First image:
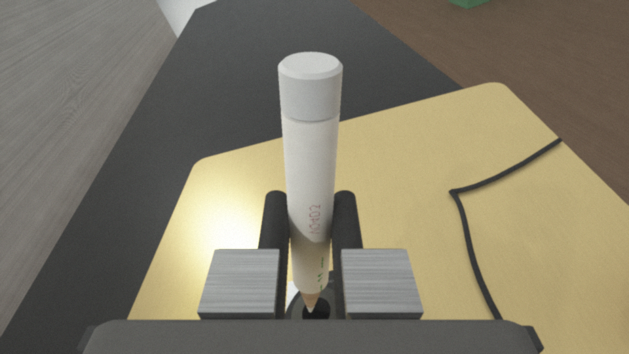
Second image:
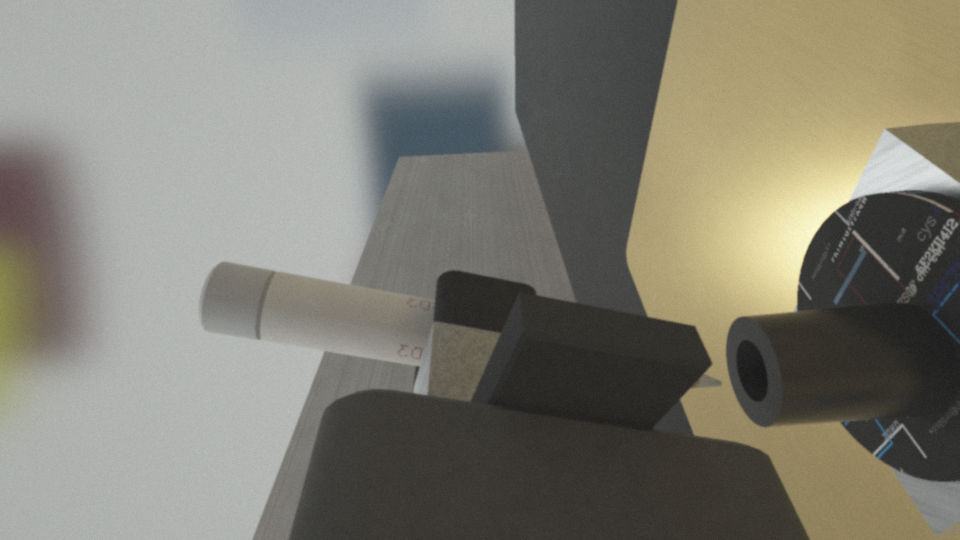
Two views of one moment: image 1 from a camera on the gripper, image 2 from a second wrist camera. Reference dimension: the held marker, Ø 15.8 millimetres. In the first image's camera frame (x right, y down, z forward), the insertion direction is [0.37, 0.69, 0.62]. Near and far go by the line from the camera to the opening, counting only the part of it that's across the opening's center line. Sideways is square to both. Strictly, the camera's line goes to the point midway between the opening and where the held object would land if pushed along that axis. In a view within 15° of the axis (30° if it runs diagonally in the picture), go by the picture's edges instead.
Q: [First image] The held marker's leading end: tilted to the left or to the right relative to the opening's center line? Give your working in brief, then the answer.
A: Leading end at (310, 310)
50 mm back along its center line: (310, 251)
If it were straight, that would be at (265, 257)
The difference has a component of 38.0 px to the right
At about 2.53 px/mm, that's 38.0 / 2.53 = 15.0 mm
Its rear end leans asin(15.0 / 50) = 17° that way, so its leading end points to the left
So: Left
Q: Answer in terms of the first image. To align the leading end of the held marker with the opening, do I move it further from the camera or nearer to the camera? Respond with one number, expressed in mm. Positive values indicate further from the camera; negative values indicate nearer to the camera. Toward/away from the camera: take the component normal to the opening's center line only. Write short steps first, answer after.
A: The first image: leading end at (310, 310), opening at (316, 312)
The second image: leading end at (719, 383), opening at (751, 370)
Let g be the gap along the axis, d the offset away from the first image's camera, and s the offset to the right in the first image
s ≈ -1.7 mm
In the first image it looks 2.4 mm out along the axis: 0.53 g + 0.85 d + 0.01 s = 2.4
In the second image it looks 7.8 mm out along the axis: 0.91 g + 0.39 d - 0.13 s = 7.8
Solving: g = 9.7 mm, d = -3.2 mm
So: +3.2
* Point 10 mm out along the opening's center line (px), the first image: (309, 303)
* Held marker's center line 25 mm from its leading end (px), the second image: (633, 368)
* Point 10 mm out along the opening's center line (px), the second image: (712, 373)
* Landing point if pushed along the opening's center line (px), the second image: (757, 380)
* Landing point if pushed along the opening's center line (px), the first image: (317, 318)
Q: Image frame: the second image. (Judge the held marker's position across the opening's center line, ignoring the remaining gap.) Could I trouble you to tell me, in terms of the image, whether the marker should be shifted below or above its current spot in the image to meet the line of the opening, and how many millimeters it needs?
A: Above, 2.7 mm
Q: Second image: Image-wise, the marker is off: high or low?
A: Low
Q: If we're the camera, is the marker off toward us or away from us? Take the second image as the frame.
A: toward us
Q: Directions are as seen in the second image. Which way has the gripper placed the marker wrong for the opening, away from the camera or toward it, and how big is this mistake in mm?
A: Toward the camera, 2.6 mm.
